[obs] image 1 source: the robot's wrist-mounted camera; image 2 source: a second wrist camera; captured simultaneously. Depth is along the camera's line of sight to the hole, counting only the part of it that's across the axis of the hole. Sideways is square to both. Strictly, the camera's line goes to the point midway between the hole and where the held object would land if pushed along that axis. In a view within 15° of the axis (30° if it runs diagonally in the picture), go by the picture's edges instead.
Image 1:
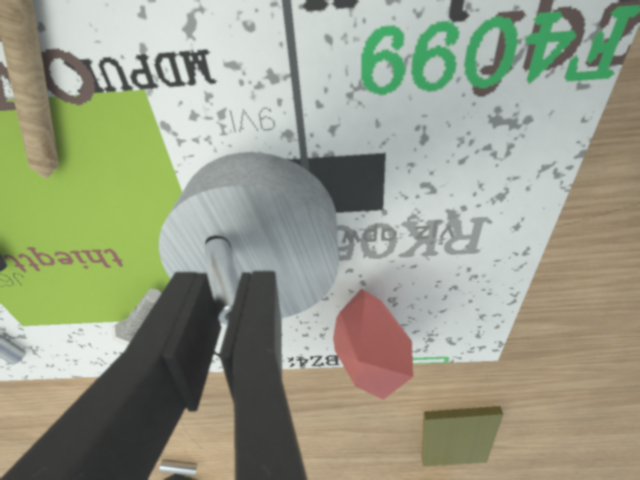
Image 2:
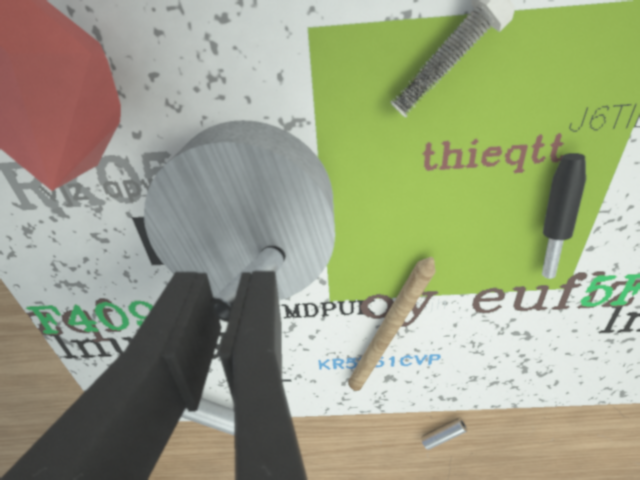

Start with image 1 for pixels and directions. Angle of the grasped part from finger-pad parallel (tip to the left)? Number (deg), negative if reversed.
21.3
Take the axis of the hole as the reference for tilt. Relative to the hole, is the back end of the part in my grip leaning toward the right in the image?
Yes
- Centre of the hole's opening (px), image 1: (218, 245)
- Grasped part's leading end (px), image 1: (217, 248)
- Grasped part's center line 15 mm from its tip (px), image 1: (226, 287)
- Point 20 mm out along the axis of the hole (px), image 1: (198, 299)
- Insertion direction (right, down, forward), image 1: [0.00, -0.63, 0.78]
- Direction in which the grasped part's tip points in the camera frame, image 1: [-0.36, -0.63, 0.68]
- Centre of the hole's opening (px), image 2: (273, 255)
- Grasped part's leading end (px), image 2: (272, 258)
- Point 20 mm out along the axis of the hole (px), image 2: (263, 304)
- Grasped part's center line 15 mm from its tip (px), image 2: (243, 288)
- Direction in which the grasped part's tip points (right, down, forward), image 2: [0.36, -0.46, 0.81]
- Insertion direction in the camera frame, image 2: [0.00, -0.55, 0.83]
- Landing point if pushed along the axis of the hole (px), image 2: (273, 255)
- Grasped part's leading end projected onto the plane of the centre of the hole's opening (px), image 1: (218, 245)
